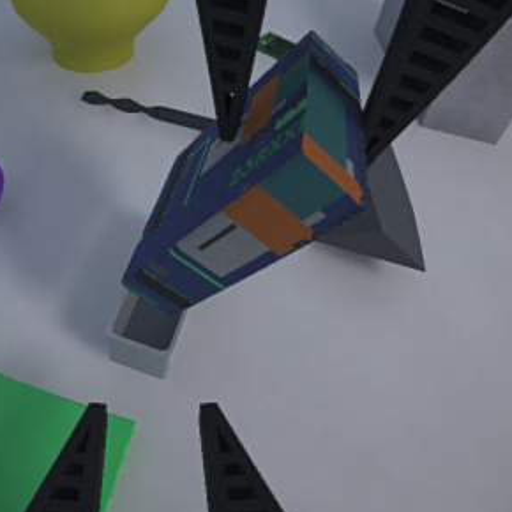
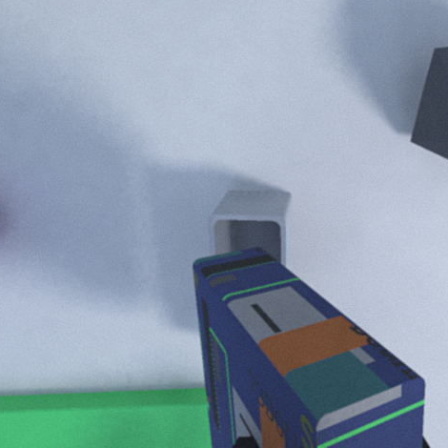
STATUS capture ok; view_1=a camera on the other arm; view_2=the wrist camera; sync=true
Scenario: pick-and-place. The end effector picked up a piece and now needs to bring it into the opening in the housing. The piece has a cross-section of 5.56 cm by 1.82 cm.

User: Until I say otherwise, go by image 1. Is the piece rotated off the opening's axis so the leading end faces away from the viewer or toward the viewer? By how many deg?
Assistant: away, 2°
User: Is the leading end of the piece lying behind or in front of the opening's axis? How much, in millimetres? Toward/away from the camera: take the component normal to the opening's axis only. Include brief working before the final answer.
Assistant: Image 1: leading end at (176, 227), opening at (167, 271)
Image 2: leading end at (237, 351), opening at (250, 305)
Let g be the gap along the axis, d the offset away from image 1's camera, and s the offset to the right in image 1
s ≈ 0.9 mm
In image 1 it looks 13.6 mm out along the axis: 0.52 g + 0.85 d = 13.6
In image 2 it looks 12.1 mm out along the axis: 0.53 g - 0.74 d - 0.42 s = 12.1
Solving: g = 24.7 mm, d = 0.9 mm
Answer: behind, 0.9 mm
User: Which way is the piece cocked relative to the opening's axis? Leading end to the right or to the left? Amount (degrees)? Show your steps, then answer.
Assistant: Leading end at (176, 227)
50 mm back along its center line: (295, 134)
If it were straight, that would be at (193, 92)
The difference has a component of 108.0 px to the right
At about 4.38 px/mm, that's 108.0 / 4.38 = 24.7 mm
Its rear end leans asin(24.7 / 50) = 30° that way, so its leading end points to the left
Answer: left, 30°
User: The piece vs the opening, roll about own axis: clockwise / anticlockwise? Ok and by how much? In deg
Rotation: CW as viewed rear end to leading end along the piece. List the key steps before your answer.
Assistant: Across its leading end, its midline runs from (152, 210) to (199, 243)
Matched to the opening, that would run from (152, 209) to (199, 243)
So it's rolled about 1° anticlockwise
Answer: anticlockwise, 1°
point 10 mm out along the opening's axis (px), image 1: (169, 255)
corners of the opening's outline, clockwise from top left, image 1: (168, 204), (216, 219), (167, 353), (109, 332)
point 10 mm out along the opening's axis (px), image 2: (244, 323)
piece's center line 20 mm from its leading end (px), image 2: (266, 393)
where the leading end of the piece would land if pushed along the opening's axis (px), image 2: (252, 302)
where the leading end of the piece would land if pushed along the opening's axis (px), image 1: (170, 269)
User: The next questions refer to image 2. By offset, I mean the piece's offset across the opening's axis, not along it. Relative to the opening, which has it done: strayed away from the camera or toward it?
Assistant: toward
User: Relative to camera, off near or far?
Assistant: Near
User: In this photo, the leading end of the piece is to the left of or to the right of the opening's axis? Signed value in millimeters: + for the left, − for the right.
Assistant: -0.3
